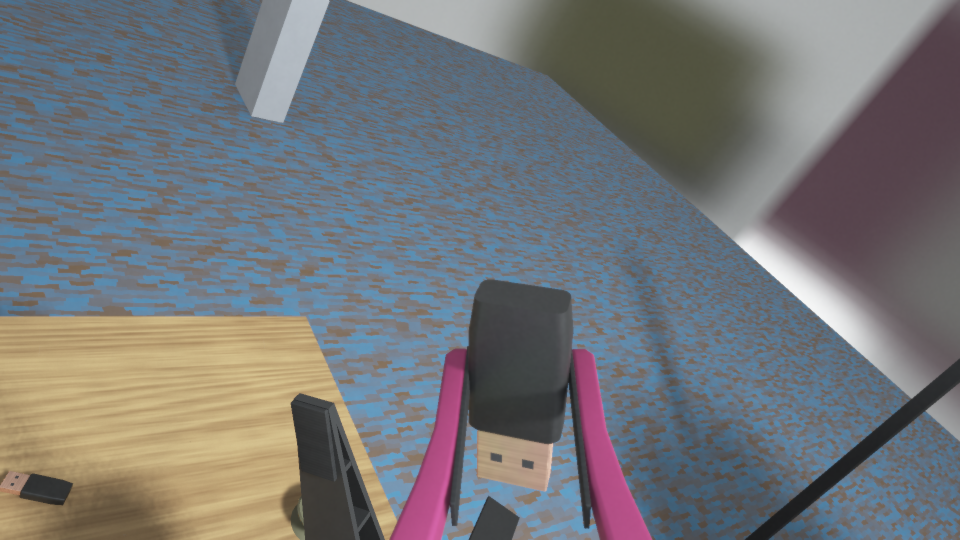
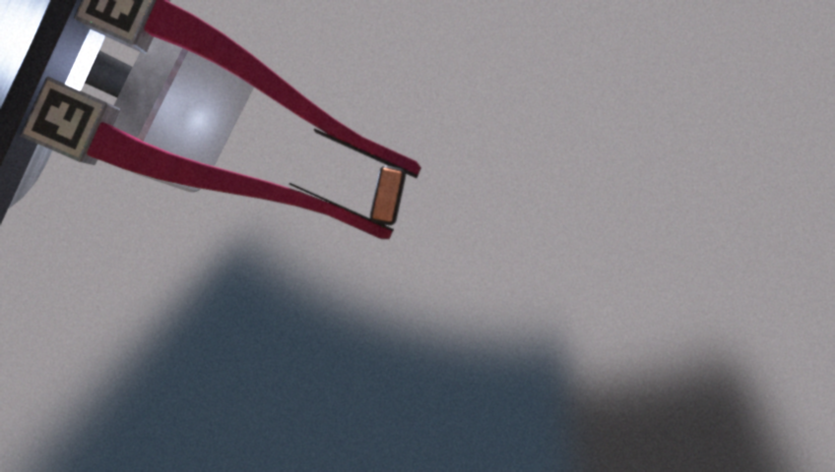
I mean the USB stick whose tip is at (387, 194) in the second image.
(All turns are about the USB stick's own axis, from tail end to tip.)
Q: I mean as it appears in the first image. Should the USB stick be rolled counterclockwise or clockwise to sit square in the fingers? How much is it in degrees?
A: 12° counterclockwise
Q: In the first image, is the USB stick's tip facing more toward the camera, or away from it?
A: away
